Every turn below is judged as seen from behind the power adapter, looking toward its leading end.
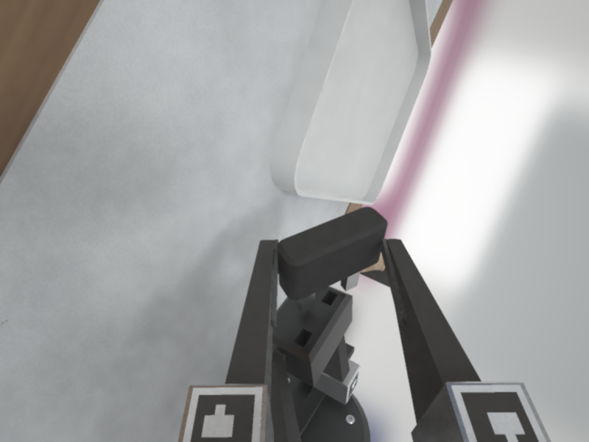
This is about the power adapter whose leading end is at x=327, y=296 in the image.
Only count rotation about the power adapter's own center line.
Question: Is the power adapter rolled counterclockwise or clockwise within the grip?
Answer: Counterclockwise

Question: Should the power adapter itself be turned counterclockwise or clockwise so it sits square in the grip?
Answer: Clockwise
